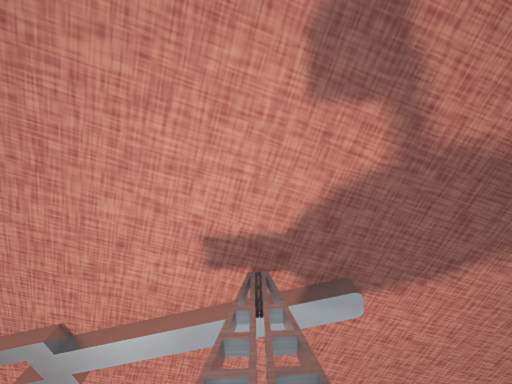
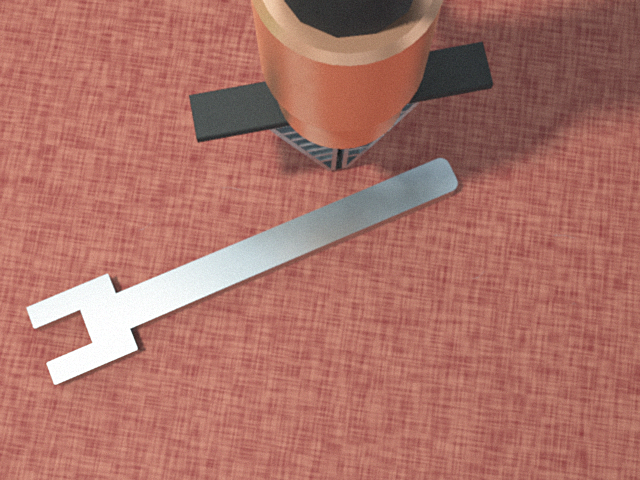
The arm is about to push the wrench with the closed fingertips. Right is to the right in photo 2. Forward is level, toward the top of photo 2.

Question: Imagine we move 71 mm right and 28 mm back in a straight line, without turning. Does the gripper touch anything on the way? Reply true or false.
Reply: true
